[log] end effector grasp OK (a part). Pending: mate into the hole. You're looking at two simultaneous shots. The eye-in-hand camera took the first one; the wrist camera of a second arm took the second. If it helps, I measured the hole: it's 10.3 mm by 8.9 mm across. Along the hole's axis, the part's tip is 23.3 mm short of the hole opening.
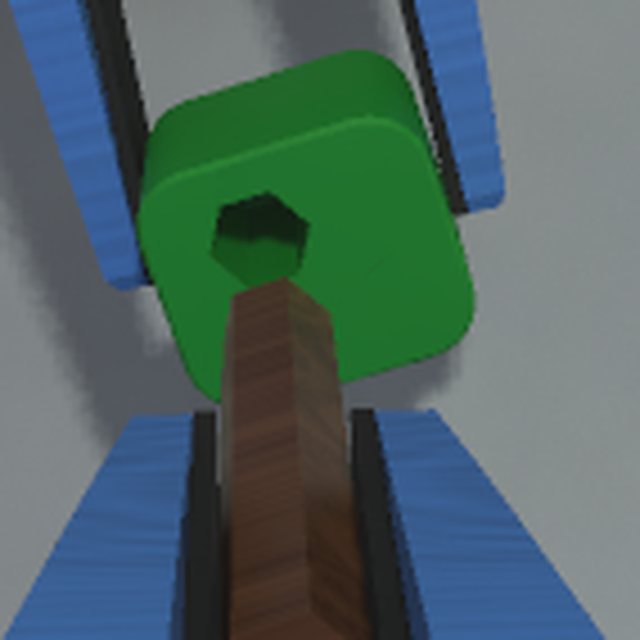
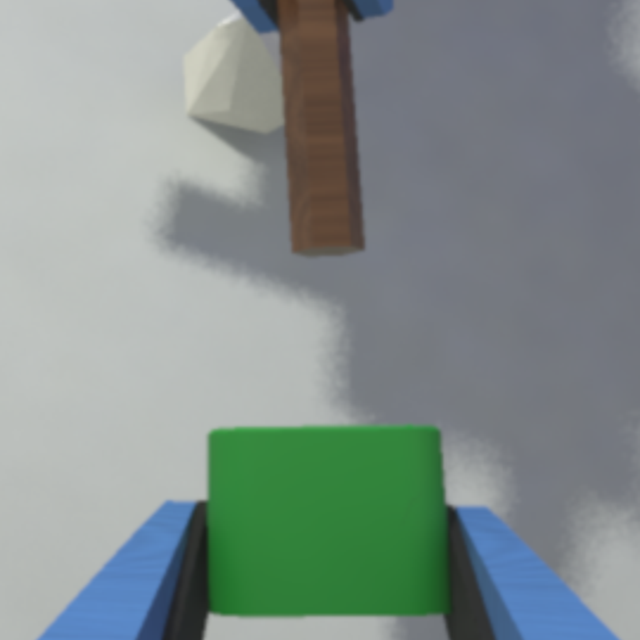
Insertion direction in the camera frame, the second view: [0.01, 0.96, -0.28]
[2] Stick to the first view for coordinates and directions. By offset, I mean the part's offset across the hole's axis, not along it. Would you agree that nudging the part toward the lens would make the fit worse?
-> Yes
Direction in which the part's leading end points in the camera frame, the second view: [0.04, 0.98, -0.21]
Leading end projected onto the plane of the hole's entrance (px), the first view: (272, 226)
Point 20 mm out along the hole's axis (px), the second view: (341, 277)
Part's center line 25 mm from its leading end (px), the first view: (283, 454)
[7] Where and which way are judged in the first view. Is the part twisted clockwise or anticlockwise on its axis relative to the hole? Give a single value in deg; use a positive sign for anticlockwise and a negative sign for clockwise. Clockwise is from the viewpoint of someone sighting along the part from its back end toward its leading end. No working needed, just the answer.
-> 2
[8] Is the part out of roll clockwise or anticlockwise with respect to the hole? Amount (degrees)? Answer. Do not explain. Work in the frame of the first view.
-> 2° anticlockwise
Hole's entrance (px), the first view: (259, 240)
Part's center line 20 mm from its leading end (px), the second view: (319, 108)
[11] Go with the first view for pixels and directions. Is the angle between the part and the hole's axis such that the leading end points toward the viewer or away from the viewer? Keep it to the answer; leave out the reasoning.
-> Away
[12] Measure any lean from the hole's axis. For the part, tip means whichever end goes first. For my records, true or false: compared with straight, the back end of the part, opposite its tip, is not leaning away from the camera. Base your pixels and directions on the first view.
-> True
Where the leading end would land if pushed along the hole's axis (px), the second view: (336, 429)
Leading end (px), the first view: (276, 331)
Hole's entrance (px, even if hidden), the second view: (347, 429)
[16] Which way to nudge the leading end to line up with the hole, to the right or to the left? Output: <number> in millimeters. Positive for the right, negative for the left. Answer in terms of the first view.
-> -1.3
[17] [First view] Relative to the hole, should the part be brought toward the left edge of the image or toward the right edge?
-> It should be brought toward the left edge.
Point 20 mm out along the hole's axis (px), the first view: (261, 330)
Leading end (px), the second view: (328, 251)
